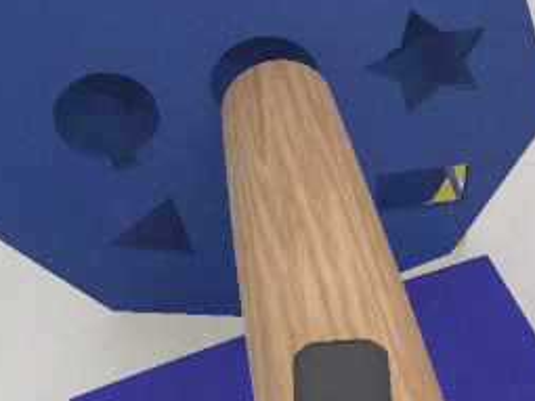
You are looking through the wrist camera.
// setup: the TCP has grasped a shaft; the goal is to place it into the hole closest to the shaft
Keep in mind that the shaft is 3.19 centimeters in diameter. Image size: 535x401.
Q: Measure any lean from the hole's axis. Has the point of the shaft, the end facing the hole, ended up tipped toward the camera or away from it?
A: Away from it

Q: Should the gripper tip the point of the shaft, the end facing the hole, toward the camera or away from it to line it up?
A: Toward the camera

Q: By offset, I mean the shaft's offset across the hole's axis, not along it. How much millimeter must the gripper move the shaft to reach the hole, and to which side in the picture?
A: 3 mm to the left

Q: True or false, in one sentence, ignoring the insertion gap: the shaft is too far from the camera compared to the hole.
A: True, it is too far from the camera.

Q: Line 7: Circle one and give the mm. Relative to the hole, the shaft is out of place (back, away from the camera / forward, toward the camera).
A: Back, away from the camera, 3 mm

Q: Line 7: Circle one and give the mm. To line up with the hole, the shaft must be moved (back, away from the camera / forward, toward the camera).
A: Forward, toward the camera, 3 mm

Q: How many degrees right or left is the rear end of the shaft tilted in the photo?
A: 3.1° right.
